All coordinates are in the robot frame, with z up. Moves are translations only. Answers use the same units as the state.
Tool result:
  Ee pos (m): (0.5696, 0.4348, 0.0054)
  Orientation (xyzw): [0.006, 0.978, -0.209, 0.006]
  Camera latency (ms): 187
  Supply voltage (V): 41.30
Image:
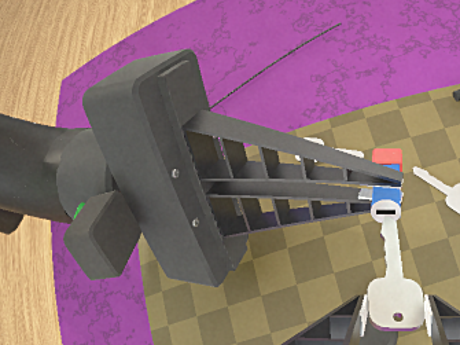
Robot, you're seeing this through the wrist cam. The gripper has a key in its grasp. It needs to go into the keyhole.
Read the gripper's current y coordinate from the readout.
0.4348 m
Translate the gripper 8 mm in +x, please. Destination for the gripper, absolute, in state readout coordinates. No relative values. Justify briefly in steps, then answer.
Now at (0.5696, 0.4348, 0.0054)
Move by (0.0080, 0.0000, 0.0000)
x: 0.5696 + 0.0080 = 0.5776
y: 0.4348 + 0.0000 = 0.4348
z: 0.0054 + 0.0000 = 0.0054
Final answer: (0.5776, 0.4348, 0.0054)
